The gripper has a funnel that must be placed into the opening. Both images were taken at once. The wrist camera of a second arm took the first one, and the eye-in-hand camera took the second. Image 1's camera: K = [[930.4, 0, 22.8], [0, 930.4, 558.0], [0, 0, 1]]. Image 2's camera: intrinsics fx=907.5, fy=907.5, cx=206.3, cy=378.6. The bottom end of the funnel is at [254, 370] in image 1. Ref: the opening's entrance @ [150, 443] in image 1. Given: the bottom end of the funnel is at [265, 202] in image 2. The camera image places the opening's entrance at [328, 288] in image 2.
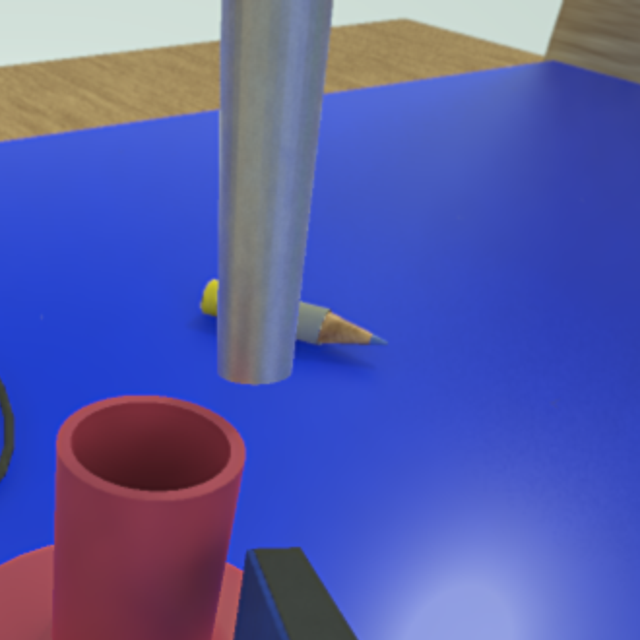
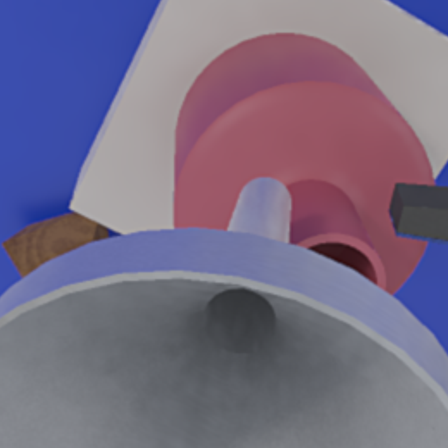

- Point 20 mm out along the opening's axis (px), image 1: [164, 301]
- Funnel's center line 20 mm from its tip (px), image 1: [262, 228]
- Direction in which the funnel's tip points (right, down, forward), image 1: [0.07, 0.84, 0.53]
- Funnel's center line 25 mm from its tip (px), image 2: [253, 254]
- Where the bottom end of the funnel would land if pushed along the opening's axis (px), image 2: [264, 200]
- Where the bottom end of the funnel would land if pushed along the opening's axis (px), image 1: [252, 376]

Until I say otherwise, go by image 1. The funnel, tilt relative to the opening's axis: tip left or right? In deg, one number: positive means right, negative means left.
6

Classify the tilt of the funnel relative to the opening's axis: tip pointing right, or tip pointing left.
Right

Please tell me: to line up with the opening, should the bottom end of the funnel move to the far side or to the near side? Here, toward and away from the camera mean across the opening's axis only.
Near side

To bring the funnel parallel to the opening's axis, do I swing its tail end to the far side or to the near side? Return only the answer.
Near side

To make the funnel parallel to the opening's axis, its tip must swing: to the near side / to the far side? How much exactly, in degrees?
Far side, 7°

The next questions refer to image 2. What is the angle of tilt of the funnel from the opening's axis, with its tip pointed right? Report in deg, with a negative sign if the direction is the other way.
9

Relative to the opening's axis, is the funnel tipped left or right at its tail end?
Left
